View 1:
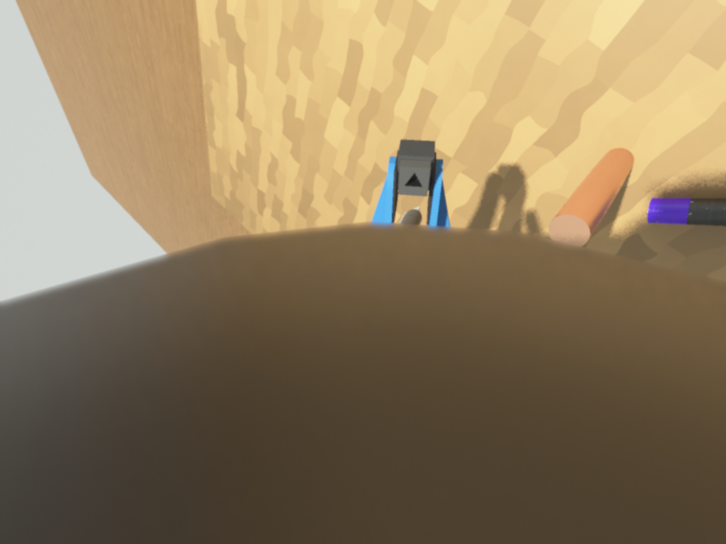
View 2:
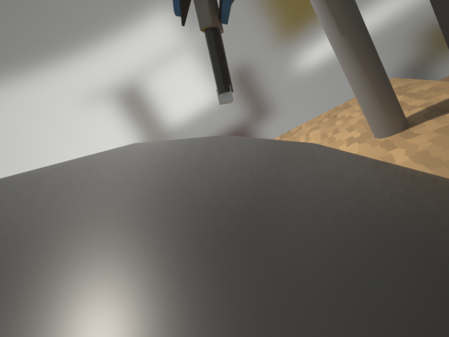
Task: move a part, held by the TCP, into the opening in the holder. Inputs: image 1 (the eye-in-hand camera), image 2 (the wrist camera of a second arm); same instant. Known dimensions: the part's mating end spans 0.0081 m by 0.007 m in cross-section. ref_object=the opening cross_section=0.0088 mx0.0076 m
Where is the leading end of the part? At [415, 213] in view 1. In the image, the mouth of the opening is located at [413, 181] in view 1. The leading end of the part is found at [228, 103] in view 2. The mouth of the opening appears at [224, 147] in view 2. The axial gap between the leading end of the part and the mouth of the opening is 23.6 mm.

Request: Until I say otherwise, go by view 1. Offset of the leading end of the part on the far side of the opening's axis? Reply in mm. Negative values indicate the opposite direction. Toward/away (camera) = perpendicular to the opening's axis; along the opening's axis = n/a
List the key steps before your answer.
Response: View 1: tip at [415, 213], opening at [413, 181]
View 2: tip at [228, 103], opening at [224, 147]
Let g be the gap along the axis, d the offset away from view 1's camera, and s the offset to the right in view 1
s ≈ 2.0 mm
In view 1 it looks 13.0 mm out along the axis: 0.55 g + 0.84 d - 0.01 s = 13.0
In view 2 it looks 23.3 mm out along the axis: 0.99 g - 0.14 d = 23.3
Solving: g = 23.5 mm, d = 0.1 mm
So: +0.1
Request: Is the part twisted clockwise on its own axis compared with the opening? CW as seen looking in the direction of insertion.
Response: Yes
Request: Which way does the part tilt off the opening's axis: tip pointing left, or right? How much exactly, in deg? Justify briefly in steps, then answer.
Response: Tip at [415, 213]
10 mm back along its center line: [408, 226]
If it were straight, that would be at [413, 228]
The difference has a component of 5.5 px left
At about 2.44 px/mm, that's 5.5 / 2.44 = 2.3 mm
Its back end leans asin(2.3 / 10) = 13° that way, so its tip points right
So: Right, 13 degrees
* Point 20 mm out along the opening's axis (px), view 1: [411, 207]
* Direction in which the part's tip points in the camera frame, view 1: [0.37, -0.64, 0.67]
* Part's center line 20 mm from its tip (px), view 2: [219, 64]
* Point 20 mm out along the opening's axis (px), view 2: [224, 110]
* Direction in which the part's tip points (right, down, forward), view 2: [0.22, 0.96, 0.17]
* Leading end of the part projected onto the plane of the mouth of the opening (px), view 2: [228, 147]
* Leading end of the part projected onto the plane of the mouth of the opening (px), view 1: [417, 182]
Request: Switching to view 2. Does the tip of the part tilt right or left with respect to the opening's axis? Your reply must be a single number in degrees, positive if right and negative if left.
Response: +13
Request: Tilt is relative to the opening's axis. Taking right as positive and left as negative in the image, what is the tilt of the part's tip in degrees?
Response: 13°
